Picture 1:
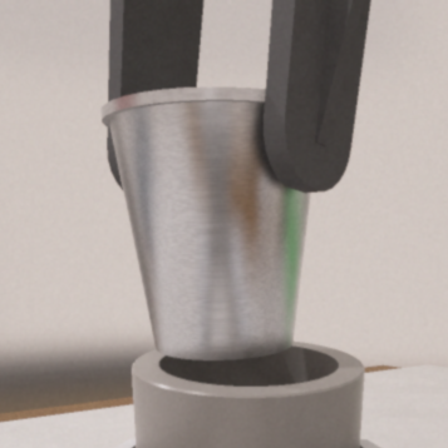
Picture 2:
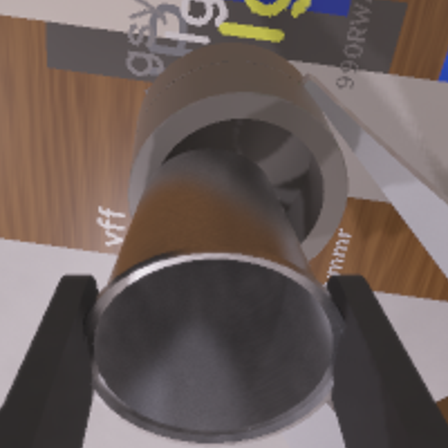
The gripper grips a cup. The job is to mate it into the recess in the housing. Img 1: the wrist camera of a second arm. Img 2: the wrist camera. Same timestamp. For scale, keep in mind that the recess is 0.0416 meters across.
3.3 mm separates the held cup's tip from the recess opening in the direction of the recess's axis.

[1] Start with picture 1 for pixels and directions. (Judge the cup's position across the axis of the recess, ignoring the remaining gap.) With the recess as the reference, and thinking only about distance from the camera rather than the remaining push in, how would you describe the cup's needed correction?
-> Closer to the camera
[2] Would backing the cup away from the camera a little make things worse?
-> Yes
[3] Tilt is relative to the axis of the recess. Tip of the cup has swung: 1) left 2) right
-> 2
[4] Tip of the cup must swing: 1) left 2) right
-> 1
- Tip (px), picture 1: (224, 343)
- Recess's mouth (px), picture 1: (249, 361)
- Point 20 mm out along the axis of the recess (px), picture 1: (249, 274)
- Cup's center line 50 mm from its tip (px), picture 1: (215, 115)
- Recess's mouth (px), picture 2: (237, 201)
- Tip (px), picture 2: (208, 211)
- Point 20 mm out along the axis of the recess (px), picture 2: (244, 246)
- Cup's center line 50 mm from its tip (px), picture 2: (213, 361)
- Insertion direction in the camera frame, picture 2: [-0.02, -0.61, 0.79]
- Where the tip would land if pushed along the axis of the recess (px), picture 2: (208, 204)
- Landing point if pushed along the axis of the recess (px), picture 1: (224, 356)
